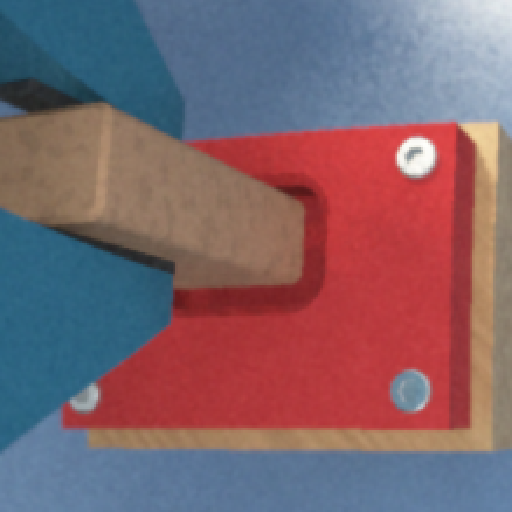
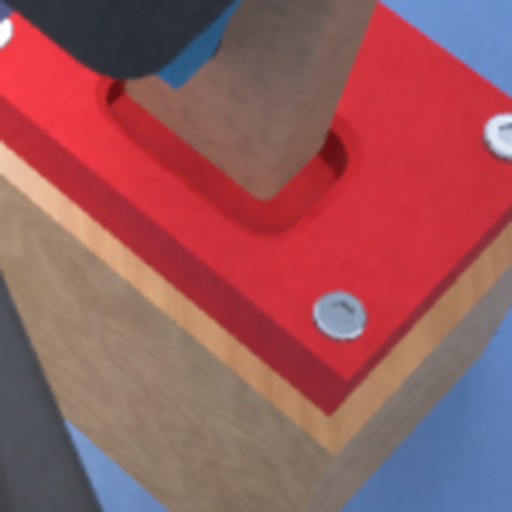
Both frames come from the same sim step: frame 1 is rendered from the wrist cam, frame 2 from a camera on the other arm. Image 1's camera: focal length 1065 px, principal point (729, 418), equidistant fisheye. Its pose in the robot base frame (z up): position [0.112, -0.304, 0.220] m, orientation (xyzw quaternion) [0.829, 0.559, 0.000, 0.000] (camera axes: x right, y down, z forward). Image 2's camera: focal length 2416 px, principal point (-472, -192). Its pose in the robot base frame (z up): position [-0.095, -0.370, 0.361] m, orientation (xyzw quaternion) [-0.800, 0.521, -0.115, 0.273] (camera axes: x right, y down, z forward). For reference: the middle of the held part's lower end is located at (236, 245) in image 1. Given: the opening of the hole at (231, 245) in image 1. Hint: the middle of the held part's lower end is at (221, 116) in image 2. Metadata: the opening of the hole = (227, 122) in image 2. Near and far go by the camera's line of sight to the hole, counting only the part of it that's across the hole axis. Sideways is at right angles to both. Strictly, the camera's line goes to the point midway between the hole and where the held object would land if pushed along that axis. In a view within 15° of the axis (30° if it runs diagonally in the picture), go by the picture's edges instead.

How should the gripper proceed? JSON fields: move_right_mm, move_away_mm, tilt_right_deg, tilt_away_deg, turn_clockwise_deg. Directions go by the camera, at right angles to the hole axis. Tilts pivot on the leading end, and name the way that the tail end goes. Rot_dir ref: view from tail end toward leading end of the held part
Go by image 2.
{"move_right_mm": 0.8, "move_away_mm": -0.5, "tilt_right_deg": 0, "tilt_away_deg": 0, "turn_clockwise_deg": 0}
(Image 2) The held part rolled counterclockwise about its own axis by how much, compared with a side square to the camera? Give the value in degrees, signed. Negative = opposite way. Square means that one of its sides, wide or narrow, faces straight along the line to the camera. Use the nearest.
-24.5
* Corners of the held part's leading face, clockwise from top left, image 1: (177, 214), (302, 205), (299, 279), (173, 284)
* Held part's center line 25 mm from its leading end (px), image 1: (154, 217)
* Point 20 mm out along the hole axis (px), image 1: (167, 223)
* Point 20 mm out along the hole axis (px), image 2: (249, 48)
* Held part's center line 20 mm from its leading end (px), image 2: (243, 43)
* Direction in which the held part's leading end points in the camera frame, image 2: [0.10, 0.56, 0.82]
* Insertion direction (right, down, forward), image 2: [0.10, 0.56, 0.82]
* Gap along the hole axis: 0.2 mm
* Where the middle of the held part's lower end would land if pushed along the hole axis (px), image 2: (221, 117)
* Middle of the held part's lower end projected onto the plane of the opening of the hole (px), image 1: (236, 245)
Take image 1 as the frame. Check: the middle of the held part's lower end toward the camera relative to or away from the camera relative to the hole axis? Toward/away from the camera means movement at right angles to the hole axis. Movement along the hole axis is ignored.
Toward
